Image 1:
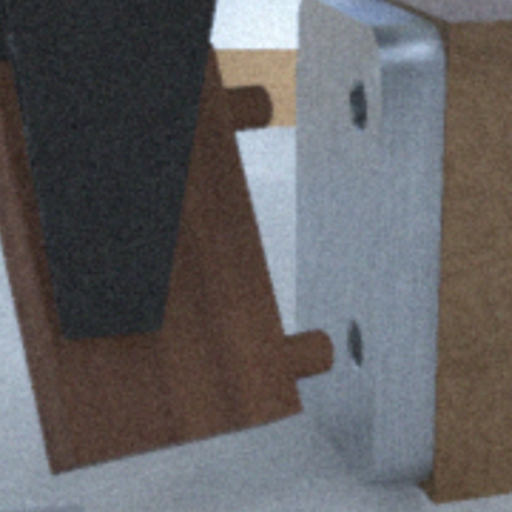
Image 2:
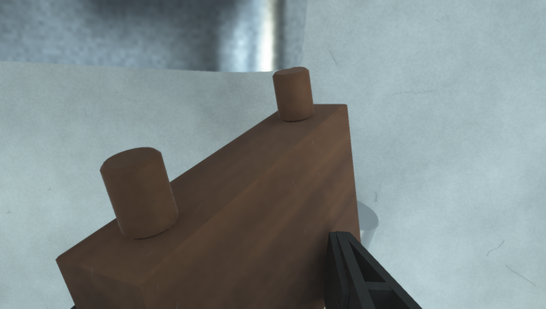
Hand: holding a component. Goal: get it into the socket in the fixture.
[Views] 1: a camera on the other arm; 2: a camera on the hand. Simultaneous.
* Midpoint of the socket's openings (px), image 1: (356, 228)
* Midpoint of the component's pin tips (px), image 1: (294, 226)
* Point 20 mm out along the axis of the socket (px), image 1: (250, 237)
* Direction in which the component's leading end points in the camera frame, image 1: [0.86, -0.14, 0.49]
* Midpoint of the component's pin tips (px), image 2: (229, 103)
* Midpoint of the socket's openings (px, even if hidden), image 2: (218, 27)
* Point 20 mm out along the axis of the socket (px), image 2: (218, 140)
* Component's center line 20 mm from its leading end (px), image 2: (250, 204)
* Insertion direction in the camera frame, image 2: [0.05, -0.93, -0.37]
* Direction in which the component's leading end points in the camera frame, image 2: [-0.16, -0.91, -0.37]
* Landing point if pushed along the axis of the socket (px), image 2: (230, 28)
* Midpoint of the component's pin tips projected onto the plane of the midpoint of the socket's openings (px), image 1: (360, 221)
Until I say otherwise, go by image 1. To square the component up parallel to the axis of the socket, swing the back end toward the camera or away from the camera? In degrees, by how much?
11 degrees away
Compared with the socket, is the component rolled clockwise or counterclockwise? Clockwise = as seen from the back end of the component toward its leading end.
Counterclockwise
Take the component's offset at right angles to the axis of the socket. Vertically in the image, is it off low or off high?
High
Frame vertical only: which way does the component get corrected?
Toward the bottom
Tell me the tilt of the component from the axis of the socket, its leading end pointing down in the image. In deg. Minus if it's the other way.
-4
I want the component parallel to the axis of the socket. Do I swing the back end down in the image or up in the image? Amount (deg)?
4 degrees up
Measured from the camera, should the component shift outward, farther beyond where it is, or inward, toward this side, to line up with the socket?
Outward
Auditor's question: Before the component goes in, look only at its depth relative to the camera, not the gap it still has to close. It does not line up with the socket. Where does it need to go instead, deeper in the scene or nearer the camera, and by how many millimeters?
Deeper in the scene, 2.7 mm
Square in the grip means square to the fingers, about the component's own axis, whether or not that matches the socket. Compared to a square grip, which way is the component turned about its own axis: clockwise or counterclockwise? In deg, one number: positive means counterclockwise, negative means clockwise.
+30
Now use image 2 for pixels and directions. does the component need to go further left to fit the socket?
yes
